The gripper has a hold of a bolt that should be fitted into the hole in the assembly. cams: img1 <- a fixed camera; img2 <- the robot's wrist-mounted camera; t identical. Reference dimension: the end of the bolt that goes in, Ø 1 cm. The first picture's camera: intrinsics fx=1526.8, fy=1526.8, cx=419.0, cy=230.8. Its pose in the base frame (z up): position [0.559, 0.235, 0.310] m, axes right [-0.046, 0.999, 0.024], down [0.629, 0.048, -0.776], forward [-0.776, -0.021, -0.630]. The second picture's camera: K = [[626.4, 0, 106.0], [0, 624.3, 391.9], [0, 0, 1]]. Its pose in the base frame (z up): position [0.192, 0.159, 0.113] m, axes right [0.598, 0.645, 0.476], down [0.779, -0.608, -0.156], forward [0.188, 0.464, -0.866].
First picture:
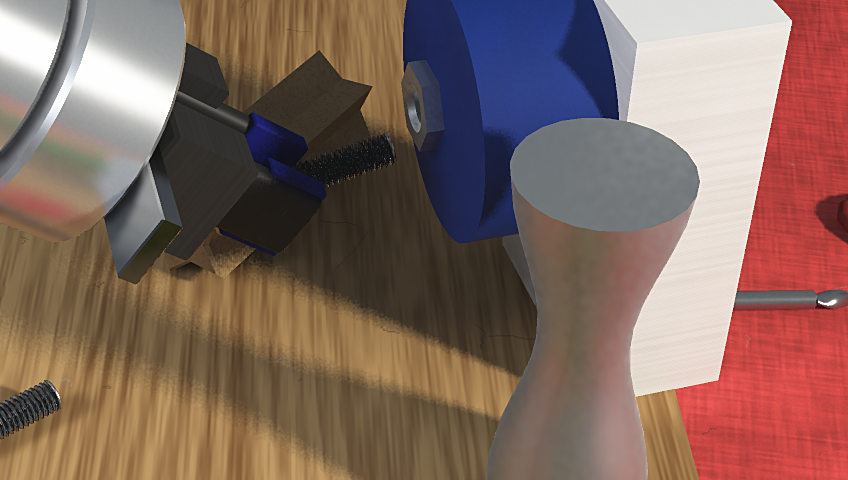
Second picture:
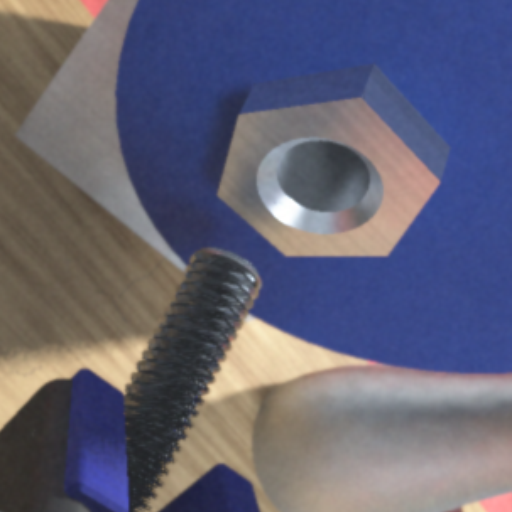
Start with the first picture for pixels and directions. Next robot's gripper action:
Swing the bolt's back end 10° up in the image and 4° toward the camera, pivoting on its leading end. Move the bolt 10 mm up in the image and 7 mm toward the camera. Then guide it straight in.
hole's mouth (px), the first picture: (413, 107)
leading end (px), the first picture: (391, 147)
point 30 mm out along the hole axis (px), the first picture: (310, 122)
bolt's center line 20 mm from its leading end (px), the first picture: (325, 170)
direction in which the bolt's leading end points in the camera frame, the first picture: [0.93, -0.33, 0.15]
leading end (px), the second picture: (228, 268)
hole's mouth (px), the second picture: (317, 189)
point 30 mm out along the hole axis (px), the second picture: (230, 406)
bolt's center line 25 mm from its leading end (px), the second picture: (142, 438)
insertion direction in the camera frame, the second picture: [0.41, -0.83, 0.37]
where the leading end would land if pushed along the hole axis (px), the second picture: (244, 232)
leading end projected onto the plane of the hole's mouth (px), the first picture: (412, 144)
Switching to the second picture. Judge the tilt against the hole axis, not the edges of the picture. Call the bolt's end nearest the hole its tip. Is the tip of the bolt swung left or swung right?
It's swung right.
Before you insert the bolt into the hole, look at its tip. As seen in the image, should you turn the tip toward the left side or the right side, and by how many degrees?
The left side, 3 degrees
